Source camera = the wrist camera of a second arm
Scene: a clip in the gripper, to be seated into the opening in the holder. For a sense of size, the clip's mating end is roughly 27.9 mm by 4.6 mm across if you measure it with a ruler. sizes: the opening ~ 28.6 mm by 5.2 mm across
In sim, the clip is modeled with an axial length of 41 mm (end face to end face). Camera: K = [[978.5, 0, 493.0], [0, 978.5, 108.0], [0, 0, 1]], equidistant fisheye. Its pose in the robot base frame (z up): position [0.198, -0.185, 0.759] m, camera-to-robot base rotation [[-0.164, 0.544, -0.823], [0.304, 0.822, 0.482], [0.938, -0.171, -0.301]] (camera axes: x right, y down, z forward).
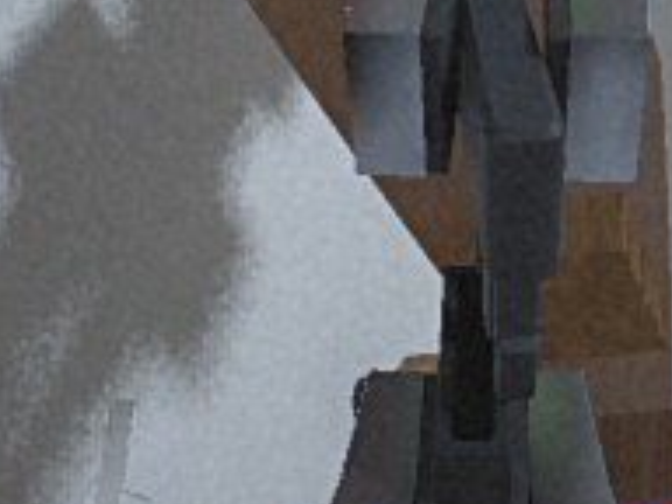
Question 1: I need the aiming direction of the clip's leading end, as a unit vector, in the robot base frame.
[0.01, 0.95, -0.30]
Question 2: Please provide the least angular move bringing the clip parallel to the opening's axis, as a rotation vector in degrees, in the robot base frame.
[0, 0, 0]
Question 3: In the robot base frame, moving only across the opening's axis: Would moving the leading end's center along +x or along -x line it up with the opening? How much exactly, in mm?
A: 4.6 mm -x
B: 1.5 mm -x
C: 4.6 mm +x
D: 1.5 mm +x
C
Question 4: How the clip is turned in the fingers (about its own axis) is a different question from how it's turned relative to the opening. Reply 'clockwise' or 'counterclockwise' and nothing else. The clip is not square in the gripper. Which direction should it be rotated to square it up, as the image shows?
clockwise
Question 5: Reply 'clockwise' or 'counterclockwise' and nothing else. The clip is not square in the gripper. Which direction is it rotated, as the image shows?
counterclockwise
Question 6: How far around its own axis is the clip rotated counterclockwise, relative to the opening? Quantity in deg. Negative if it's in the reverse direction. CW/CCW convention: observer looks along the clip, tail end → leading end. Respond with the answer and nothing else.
7
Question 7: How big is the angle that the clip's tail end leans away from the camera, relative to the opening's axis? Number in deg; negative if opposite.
0
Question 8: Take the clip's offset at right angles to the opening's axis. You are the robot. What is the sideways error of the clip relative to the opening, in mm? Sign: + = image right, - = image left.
+3.8 mm
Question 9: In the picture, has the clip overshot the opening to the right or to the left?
It has overshot to the right.
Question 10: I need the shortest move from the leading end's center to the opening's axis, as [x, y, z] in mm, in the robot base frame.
[4.6, -0.9, -2.9]
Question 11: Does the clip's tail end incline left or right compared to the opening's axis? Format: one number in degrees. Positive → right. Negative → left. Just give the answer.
0
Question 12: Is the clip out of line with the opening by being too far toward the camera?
No
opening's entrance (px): [473, 350]
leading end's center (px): [503, 325]
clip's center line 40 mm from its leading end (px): [504, 51]
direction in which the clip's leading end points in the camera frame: [0.00, 0.84, 0.55]
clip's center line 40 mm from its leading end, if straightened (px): [505, 52]
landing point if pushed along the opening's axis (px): [503, 326]
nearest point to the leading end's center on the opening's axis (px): [473, 348]
